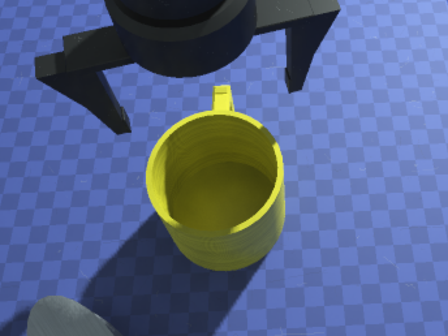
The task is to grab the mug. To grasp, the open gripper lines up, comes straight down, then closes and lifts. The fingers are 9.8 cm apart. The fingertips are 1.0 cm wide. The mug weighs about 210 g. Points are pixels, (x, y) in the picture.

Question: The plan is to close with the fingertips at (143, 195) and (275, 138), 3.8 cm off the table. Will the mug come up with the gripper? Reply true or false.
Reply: true
